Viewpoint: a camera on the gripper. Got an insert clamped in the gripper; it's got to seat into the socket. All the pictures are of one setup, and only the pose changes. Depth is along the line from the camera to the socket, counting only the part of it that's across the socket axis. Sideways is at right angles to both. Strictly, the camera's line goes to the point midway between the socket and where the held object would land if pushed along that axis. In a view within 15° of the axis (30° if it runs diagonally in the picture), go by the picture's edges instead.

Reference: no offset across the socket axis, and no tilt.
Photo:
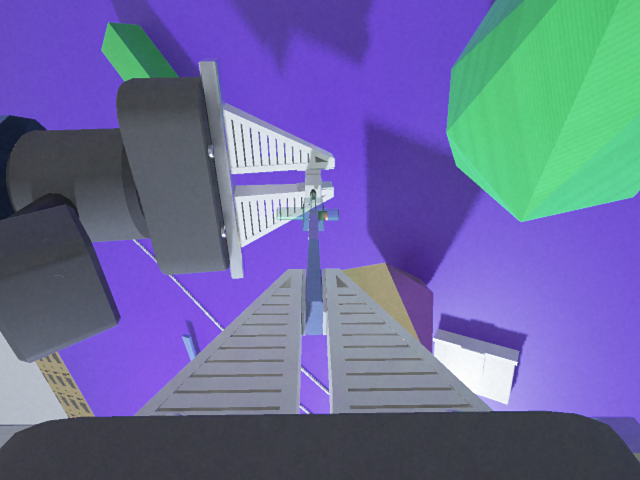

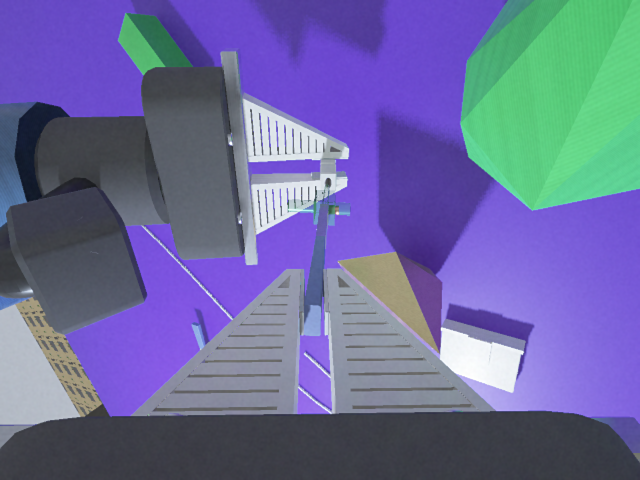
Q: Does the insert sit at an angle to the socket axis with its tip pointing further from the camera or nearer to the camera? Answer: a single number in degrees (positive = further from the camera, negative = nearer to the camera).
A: -2.8
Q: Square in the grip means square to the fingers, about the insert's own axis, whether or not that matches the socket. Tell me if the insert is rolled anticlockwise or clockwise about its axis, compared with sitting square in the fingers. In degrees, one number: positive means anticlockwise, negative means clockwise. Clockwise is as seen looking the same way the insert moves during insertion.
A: -0.5
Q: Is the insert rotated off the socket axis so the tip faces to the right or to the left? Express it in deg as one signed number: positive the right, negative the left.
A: 4.0
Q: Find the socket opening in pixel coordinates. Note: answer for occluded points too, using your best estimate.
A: (328, 182)

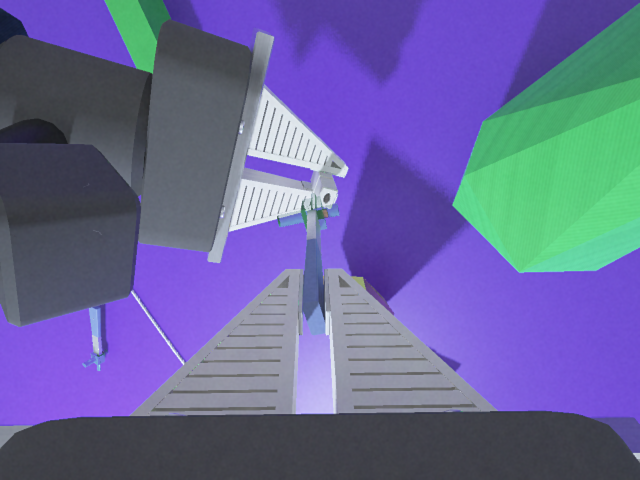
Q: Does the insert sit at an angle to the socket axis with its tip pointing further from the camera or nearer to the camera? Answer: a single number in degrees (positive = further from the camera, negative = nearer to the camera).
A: 2.8
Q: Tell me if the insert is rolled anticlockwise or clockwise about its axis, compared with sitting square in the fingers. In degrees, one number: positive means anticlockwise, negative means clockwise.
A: 13.4
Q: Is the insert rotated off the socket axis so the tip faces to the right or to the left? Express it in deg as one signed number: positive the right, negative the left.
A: 5.0
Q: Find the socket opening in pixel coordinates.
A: (327, 198)

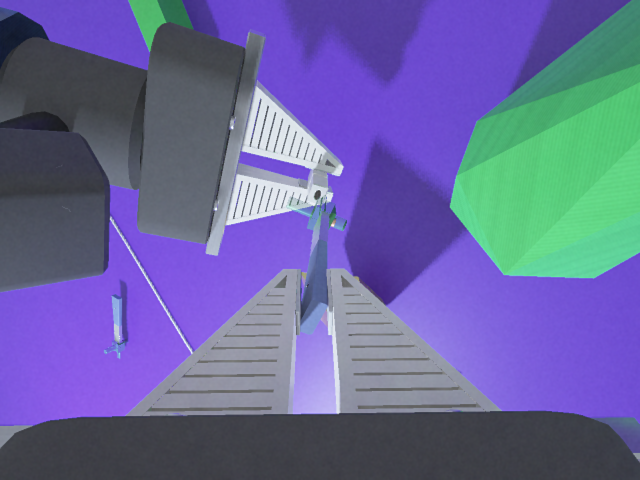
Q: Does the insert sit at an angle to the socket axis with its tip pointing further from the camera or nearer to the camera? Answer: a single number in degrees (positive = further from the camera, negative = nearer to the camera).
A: 1.4
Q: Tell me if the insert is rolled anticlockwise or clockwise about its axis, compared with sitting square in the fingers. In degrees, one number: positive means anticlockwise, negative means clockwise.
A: -22.5
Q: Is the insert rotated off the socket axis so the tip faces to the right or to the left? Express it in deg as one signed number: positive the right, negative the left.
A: 3.8
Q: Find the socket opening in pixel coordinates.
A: (317, 195)

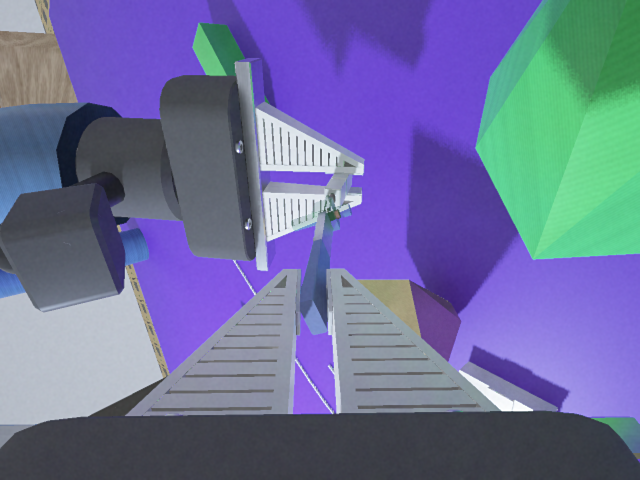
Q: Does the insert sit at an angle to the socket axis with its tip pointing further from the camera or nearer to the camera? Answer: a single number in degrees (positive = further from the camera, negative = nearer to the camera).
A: 5.8
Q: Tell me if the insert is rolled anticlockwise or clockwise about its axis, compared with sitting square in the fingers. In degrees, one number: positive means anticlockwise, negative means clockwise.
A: 21.0
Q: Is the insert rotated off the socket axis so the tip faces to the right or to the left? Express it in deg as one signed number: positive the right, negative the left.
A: -9.0
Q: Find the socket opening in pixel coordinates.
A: (332, 198)

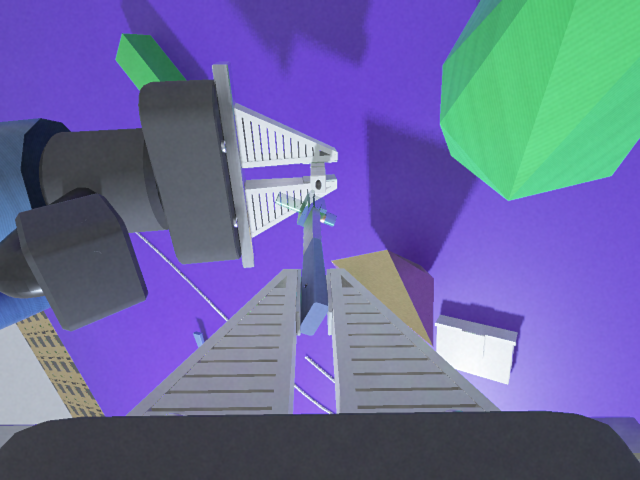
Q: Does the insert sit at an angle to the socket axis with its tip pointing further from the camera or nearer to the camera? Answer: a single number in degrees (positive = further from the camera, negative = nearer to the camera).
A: -2.3
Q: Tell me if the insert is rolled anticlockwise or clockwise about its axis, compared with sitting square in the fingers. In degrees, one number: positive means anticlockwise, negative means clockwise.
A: -24.4
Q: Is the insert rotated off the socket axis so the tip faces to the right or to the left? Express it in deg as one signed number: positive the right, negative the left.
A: -0.5
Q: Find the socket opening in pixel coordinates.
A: (318, 184)

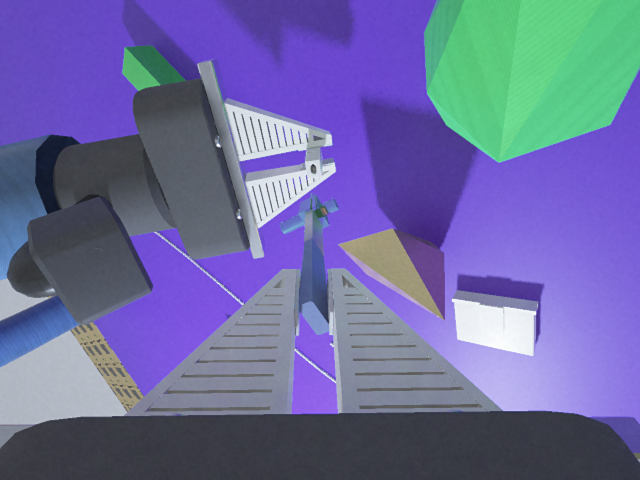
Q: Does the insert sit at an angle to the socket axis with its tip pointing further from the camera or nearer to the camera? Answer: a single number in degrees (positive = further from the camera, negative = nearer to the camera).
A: 0.3
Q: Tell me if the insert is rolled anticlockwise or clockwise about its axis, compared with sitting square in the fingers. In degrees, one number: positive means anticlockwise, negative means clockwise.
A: 28.0
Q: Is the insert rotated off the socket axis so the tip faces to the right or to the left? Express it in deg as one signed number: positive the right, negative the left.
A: -1.6
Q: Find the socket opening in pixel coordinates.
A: (313, 169)
